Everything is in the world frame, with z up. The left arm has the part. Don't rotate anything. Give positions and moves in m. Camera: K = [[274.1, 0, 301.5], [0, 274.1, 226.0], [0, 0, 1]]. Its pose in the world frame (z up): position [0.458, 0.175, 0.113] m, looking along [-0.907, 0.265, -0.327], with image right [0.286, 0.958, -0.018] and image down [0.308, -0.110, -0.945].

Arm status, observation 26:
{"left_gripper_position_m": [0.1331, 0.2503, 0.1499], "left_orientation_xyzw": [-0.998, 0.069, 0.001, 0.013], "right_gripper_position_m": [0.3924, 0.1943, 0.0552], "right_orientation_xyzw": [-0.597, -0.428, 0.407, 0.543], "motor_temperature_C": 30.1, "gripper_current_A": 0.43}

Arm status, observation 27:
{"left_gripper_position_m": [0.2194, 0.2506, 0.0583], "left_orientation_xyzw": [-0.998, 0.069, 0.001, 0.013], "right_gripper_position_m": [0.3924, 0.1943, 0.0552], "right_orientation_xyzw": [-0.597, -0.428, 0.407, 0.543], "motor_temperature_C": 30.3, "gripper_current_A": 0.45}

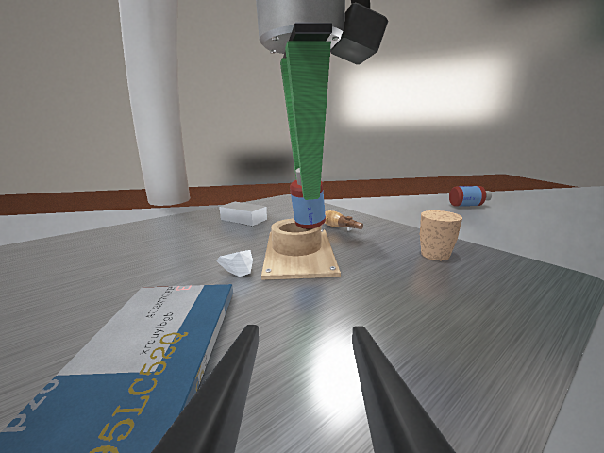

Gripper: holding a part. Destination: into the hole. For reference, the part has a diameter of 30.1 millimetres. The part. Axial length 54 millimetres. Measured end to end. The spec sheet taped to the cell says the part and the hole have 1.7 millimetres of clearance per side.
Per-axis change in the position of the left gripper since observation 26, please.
[0.0863, 0.0003, -0.0916]
